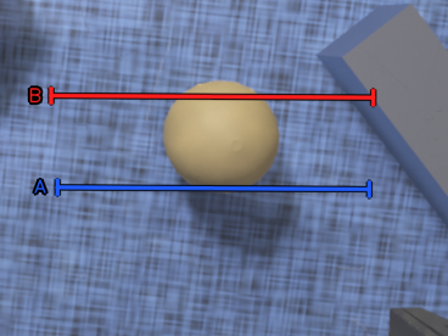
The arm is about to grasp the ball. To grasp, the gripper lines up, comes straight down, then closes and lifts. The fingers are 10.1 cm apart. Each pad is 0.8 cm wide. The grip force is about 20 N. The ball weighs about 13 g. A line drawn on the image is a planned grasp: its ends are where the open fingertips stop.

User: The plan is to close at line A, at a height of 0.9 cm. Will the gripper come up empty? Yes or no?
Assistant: Yes
